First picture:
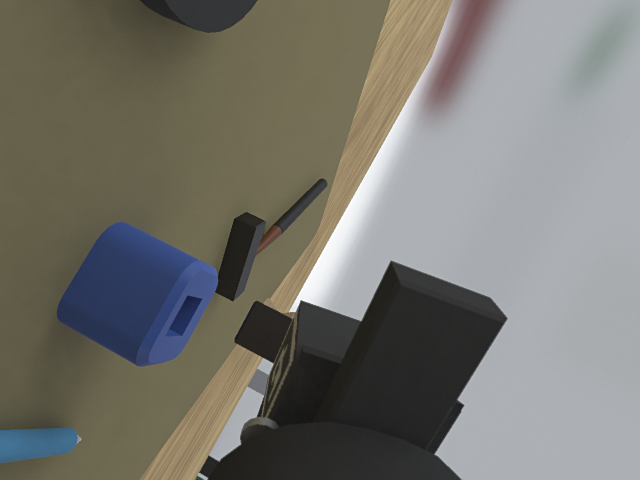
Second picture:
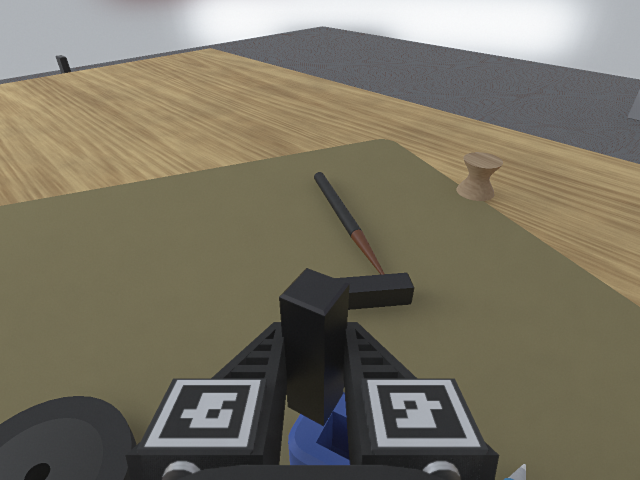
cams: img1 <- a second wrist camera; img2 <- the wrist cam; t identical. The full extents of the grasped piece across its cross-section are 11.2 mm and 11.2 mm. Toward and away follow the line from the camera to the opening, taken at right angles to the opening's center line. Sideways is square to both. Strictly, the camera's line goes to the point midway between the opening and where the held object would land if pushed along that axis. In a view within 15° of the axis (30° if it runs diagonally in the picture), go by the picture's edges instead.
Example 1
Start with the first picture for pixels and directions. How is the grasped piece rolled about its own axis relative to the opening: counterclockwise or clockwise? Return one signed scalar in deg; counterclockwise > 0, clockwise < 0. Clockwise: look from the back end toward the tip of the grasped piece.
-2
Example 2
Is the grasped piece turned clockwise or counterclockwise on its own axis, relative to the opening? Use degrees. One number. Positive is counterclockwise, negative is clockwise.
-2
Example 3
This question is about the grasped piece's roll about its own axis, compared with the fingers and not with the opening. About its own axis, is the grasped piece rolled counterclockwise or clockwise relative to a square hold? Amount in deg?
Clockwise, 30 degrees
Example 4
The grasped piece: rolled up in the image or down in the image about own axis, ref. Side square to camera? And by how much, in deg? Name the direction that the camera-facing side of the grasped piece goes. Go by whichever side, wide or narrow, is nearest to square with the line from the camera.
Down, 3 degrees
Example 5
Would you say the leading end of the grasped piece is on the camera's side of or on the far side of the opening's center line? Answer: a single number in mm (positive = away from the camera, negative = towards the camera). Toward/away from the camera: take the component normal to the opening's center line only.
-4.1
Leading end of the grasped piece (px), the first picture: [248, 321]
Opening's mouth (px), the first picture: [184, 316]
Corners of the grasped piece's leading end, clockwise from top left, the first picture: [253, 302], [261, 305], [243, 339], [234, 338]
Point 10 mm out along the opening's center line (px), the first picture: [217, 333]
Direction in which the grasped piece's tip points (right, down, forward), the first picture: [-0.89, -0.43, 0.15]
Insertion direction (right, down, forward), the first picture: [-0.89, -0.43, 0.15]
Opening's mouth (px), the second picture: [341, 434]
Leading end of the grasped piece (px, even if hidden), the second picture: [315, 401]
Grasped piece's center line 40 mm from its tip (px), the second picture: [314, 294]
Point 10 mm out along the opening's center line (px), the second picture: [342, 416]
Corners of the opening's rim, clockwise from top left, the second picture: [333, 411], [366, 427], [351, 461], [315, 442]
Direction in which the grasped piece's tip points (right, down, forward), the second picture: [0.00, 0.81, 0.59]
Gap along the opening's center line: 16.6 mm
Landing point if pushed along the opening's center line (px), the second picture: [316, 434]
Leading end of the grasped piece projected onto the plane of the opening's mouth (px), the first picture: [192, 292]
